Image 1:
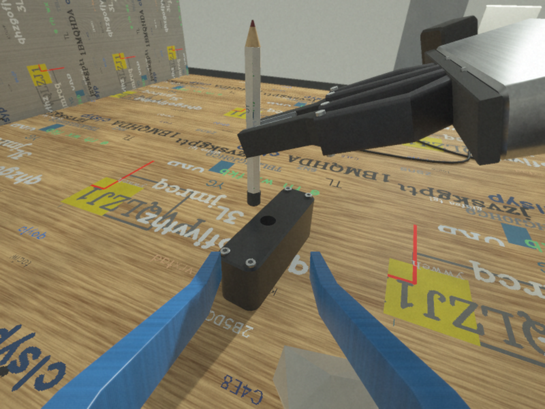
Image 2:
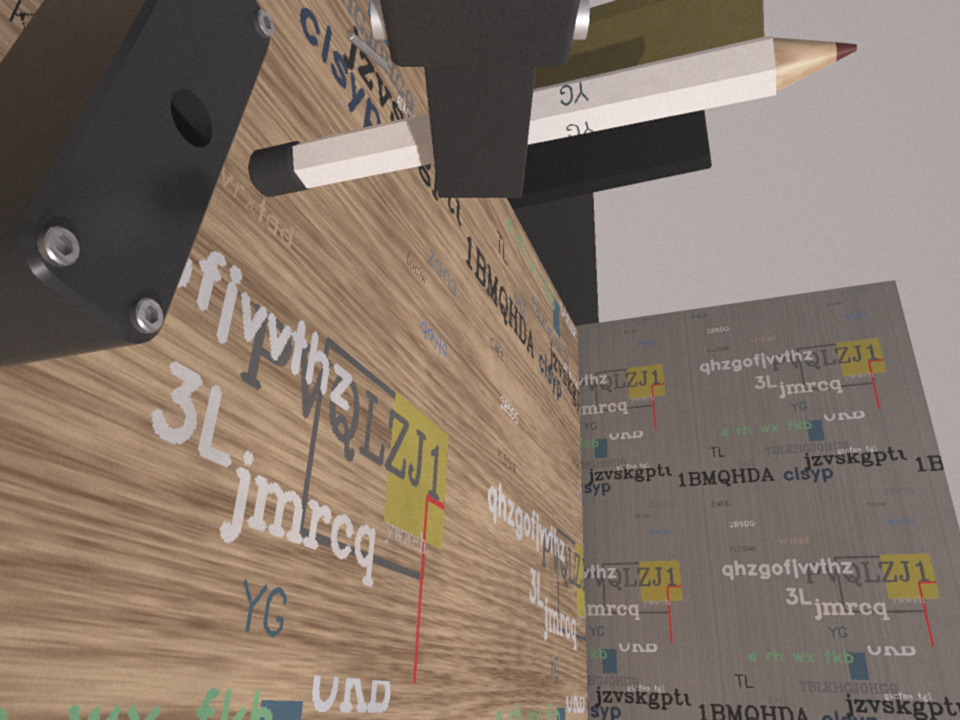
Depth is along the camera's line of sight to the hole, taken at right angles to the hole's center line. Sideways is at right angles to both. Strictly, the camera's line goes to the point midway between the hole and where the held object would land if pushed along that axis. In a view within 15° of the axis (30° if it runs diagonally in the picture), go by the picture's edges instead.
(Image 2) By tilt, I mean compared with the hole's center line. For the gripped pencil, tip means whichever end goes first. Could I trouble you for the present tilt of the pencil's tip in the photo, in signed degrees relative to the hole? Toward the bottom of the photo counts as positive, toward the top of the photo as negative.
-2°
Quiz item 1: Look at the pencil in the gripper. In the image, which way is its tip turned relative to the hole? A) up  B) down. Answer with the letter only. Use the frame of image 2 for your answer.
A
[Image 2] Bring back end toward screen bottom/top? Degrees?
Toward screen top, 2°
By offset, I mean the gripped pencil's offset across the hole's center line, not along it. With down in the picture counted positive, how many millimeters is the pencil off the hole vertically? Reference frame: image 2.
13.8 mm
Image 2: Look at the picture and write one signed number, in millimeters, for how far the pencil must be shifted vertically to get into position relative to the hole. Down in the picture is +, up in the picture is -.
-13.8 mm
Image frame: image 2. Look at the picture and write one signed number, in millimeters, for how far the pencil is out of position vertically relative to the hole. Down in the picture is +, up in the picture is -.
+13.8 mm
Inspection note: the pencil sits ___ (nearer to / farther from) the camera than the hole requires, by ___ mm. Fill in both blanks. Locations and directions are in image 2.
Farther from, 4.7 mm
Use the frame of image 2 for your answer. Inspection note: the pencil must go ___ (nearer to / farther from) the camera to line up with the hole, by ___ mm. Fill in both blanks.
Nearer to, 4.7 mm
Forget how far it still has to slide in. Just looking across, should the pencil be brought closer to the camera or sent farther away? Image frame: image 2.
closer
